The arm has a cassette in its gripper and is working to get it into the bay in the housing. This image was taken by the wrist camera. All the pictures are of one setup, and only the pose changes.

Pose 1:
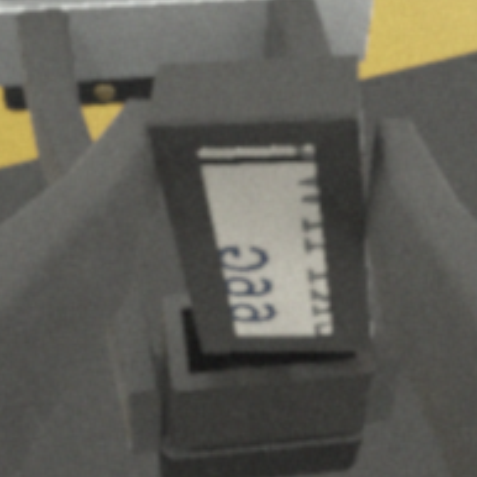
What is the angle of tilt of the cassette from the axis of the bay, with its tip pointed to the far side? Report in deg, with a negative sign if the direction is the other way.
0
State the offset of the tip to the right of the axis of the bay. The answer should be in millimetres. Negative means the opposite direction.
3
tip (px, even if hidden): (288, 321)

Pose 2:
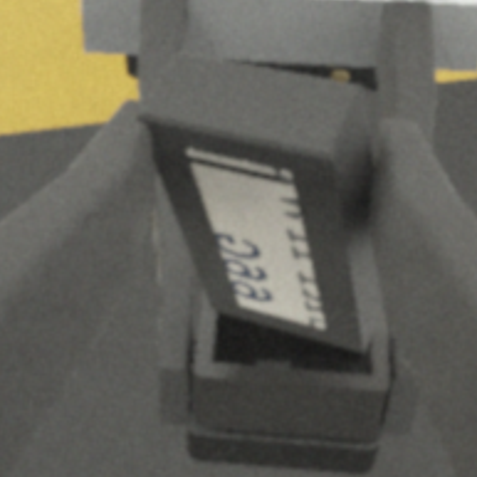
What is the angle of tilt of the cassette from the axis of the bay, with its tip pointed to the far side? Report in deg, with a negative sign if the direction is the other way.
4
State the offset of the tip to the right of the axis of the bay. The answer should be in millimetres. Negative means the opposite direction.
0
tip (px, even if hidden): (299, 300)

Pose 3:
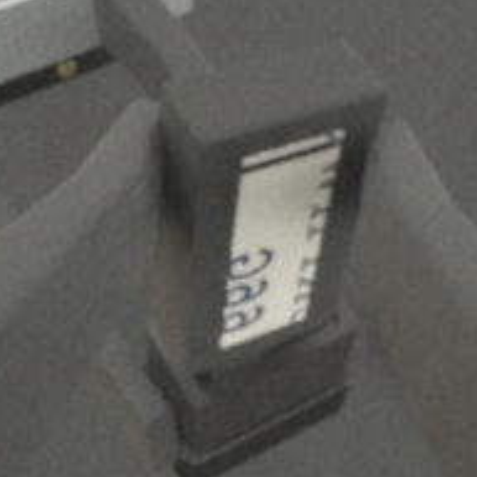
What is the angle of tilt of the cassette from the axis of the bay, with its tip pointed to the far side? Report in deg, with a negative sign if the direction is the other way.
-7
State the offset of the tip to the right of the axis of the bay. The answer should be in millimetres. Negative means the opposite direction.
-2
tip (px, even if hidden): (242, 323)

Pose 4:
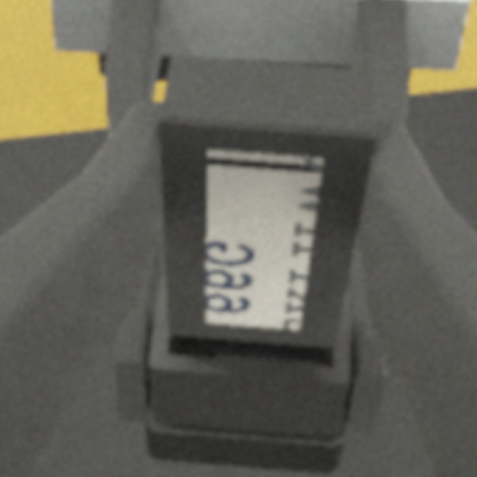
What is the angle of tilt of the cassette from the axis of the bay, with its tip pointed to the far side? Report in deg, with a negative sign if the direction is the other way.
0
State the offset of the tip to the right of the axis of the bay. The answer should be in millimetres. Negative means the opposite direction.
0
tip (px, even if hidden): (253, 310)

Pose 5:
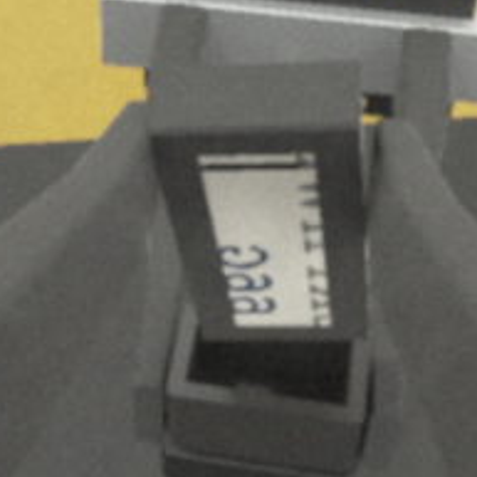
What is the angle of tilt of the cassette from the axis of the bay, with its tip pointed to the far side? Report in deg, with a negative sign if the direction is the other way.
1
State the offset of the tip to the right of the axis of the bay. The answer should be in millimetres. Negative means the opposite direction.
2
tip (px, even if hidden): (287, 309)

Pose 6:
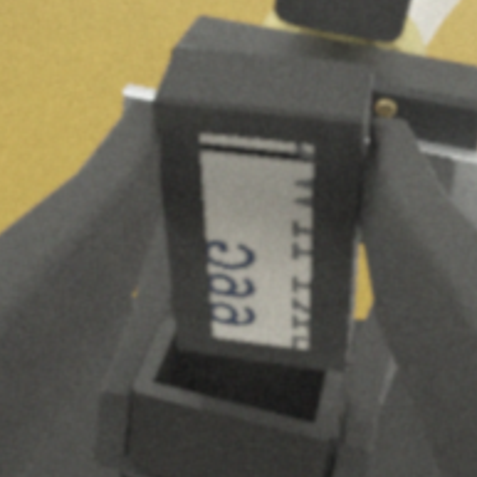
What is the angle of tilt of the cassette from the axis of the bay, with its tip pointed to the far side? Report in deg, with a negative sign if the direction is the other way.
8
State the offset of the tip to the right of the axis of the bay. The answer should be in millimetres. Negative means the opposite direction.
3
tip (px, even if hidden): (267, 333)

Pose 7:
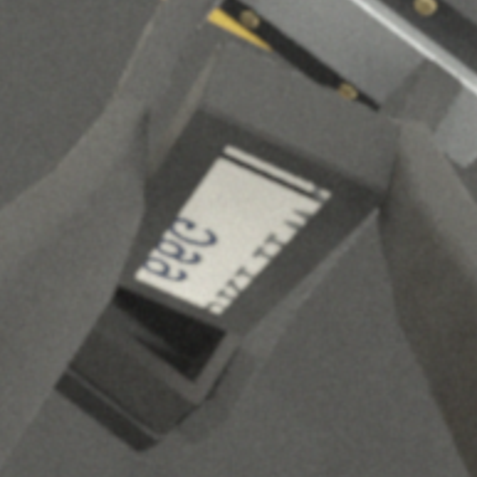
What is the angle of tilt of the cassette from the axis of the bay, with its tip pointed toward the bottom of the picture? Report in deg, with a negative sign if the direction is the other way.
3
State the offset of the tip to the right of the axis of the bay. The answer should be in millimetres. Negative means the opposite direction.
1
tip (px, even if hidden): (178, 276)

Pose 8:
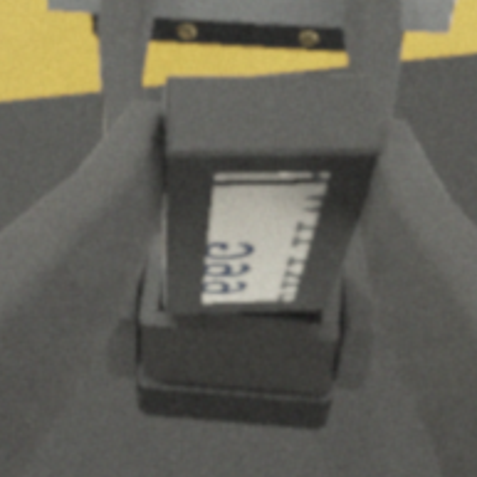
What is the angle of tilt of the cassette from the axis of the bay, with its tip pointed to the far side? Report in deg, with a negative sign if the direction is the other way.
8
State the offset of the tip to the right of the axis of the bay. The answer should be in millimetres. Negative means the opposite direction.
0
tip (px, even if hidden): (242, 279)
